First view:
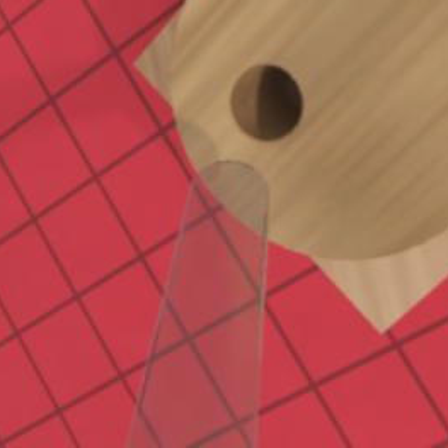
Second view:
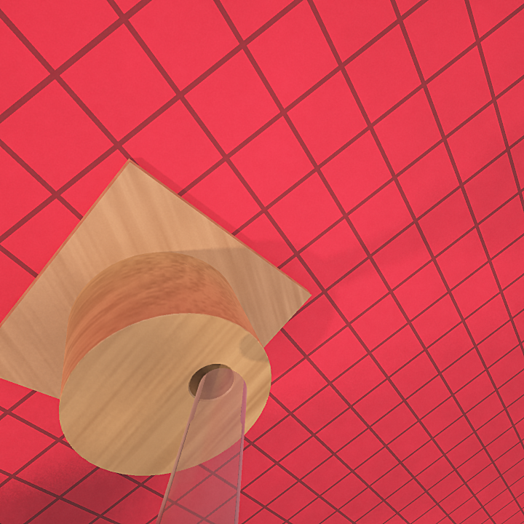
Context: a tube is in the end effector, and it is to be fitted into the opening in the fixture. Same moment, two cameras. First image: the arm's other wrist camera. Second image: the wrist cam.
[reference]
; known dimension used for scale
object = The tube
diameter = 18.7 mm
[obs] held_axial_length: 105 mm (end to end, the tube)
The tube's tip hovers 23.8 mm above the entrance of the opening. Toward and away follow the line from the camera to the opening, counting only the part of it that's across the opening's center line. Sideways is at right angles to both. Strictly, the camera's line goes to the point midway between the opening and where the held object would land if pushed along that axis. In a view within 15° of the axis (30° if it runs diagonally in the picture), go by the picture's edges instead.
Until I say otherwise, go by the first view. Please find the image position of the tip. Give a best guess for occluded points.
(230, 192)

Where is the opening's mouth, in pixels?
(264, 102)

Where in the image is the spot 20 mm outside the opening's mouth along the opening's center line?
(235, 114)

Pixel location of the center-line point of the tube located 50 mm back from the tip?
(204, 361)

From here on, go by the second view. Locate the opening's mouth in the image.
(212, 382)

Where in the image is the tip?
(222, 390)

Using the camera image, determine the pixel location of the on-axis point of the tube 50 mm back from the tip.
(206, 476)

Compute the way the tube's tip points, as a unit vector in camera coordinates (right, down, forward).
[0.00, -0.18, 0.98]

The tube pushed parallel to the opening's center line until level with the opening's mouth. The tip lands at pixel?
(209, 351)

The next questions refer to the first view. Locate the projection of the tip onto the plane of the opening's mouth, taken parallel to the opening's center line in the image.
(266, 169)

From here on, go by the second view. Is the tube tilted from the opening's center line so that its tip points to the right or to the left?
right

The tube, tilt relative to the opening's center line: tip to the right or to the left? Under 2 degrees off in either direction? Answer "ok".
right

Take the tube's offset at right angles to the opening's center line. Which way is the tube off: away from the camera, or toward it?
toward

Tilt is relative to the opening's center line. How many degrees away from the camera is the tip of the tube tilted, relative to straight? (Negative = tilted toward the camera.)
22°

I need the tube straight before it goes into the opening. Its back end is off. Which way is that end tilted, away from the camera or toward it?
Toward the camera.

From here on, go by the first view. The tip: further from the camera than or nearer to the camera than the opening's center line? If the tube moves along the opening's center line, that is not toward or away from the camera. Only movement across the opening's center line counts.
further

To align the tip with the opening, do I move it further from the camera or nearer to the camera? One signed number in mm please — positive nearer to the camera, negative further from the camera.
8.5
